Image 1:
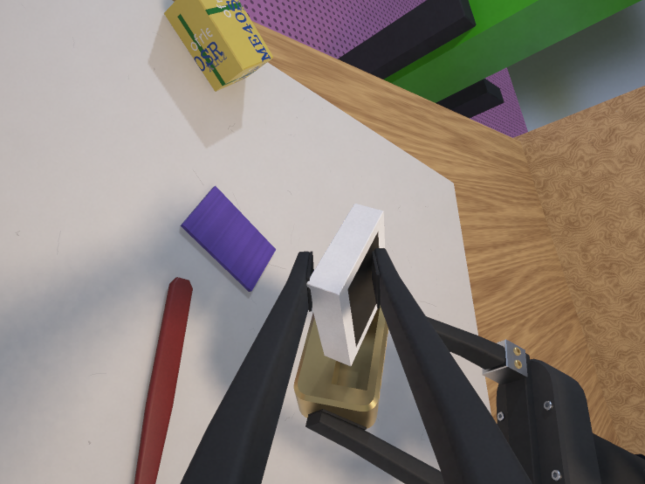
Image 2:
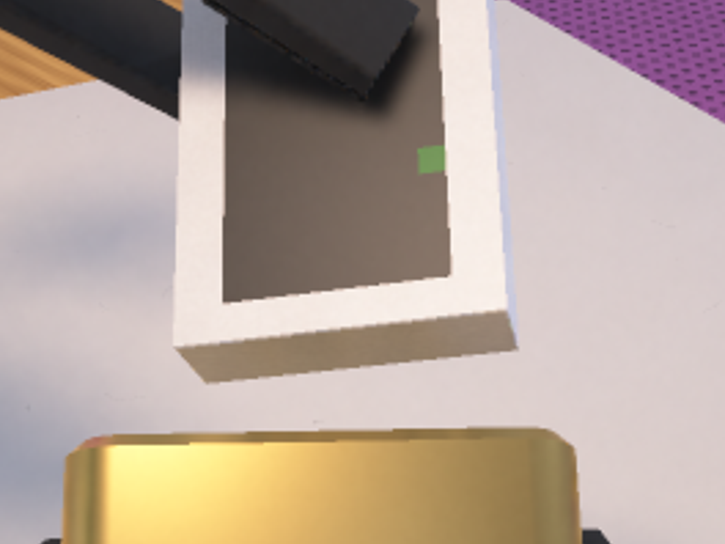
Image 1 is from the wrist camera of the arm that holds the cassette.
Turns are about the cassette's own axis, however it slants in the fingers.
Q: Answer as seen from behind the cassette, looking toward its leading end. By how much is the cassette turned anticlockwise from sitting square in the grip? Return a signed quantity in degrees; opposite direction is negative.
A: -27
